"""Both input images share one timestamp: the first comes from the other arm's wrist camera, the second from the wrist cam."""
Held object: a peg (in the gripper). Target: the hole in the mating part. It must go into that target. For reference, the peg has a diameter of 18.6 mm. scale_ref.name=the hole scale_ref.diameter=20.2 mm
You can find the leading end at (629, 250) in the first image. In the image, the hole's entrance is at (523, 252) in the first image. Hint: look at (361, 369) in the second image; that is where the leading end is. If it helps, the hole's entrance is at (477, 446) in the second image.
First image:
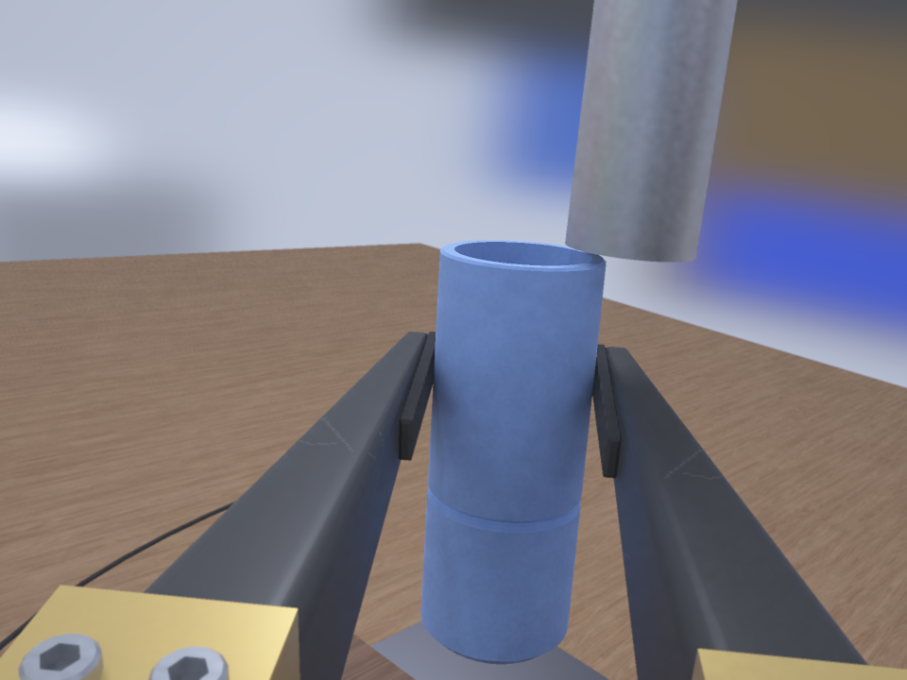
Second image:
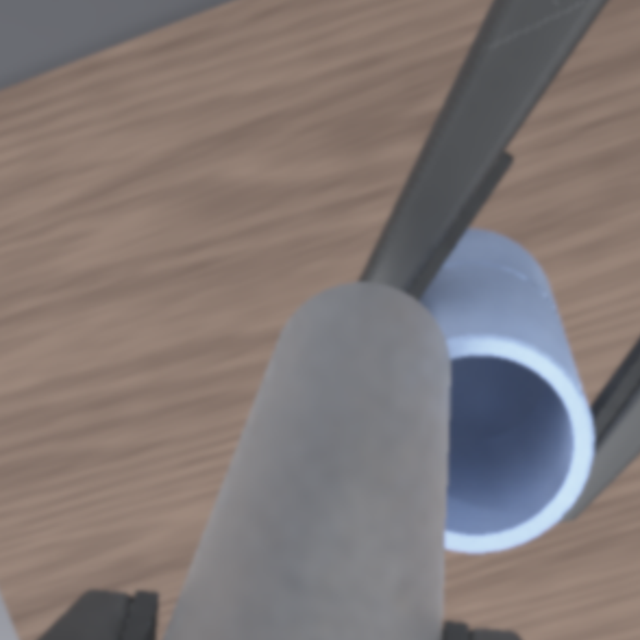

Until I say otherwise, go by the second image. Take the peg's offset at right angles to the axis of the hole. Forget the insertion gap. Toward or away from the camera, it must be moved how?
Away from the camera
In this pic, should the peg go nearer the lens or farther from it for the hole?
Farther
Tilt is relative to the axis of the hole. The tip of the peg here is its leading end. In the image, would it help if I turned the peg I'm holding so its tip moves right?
No
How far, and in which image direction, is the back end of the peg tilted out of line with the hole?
1.6° to the left
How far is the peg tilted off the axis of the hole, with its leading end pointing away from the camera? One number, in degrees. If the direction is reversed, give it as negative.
0.6
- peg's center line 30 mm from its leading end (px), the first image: (660, 30)
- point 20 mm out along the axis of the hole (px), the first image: (534, 111)
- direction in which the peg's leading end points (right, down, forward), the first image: [-0.09, 0.96, 0.25]
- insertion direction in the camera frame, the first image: [-0.06, 0.96, 0.26]
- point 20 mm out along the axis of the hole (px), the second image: (484, 505)
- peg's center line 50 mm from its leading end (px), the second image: (330, 518)
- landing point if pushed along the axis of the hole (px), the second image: (361, 365)
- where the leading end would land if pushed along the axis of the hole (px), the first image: (628, 260)
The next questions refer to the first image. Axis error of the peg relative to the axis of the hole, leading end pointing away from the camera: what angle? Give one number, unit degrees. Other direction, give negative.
-0.6
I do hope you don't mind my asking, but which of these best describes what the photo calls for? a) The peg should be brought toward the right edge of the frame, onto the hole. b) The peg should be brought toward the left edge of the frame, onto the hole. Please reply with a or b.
b
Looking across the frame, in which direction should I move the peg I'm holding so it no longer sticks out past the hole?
To the left.
